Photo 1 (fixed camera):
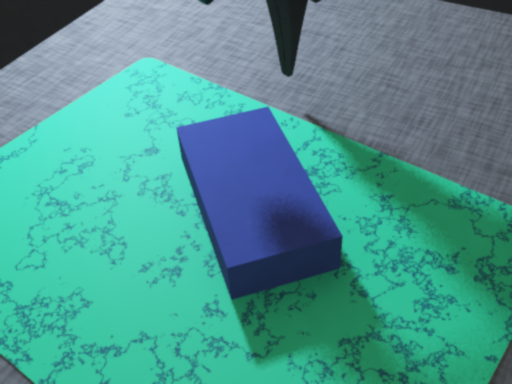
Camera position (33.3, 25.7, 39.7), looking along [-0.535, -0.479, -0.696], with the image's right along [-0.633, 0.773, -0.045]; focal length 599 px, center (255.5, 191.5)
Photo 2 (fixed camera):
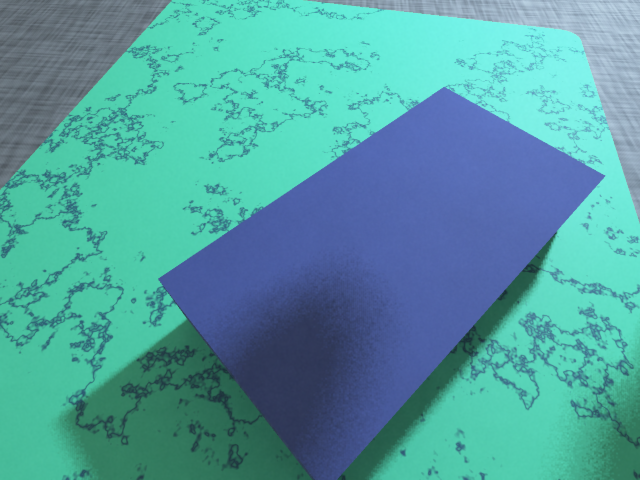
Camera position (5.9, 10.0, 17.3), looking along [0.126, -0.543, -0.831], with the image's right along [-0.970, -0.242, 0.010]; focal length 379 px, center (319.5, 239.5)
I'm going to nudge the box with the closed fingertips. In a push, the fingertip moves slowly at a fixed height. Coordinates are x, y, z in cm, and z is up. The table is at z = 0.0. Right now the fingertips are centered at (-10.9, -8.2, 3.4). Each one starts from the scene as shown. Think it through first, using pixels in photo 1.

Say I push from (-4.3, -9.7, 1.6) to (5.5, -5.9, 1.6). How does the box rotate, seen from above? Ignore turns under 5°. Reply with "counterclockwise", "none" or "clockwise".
Center of mass: (251, 192)
Path: (238, 112) to (201, 177)
Looking along the push, its line passes 5.4 cm right of the center of mass.
Pushing on the right turns it counterclockwise.
Answer: counterclockwise

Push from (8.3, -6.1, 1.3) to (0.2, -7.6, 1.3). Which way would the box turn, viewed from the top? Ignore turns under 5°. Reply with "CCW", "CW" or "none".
Center of mass: (251, 192)
Path: (179, 195) to (226, 143)
Looking along the push, its line passes 6.2 cm left of the center of mass.
Pushing on the left turns it clockwise.
Answer: CW

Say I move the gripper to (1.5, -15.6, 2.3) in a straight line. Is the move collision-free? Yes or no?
Path of the gripper's tip: (287, 74) to (159, 114)
Height above the table: 3.4 cm to 2.3 cm
Nothing is in the way.
Answer: Yes

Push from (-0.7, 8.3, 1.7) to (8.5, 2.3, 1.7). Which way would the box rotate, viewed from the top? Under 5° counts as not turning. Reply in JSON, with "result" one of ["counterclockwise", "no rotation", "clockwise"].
Center of mass: (251, 192)
Path: (366, 202) to (248, 234)
Looking along the push, its line passes 4.5 cm left of the center of mass.
Pushing on the left turns it clockwise.
Answer: {"result": "clockwise"}

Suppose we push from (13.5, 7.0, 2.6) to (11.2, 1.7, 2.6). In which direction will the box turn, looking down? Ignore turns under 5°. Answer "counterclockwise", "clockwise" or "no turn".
Center of mass: (251, 192)
Path: (253, 293) to (220, 243)
Looking along the push, its line passes 5.3 cm left of the center of mass.
Pushing on the left turns it clockwise.
Answer: clockwise
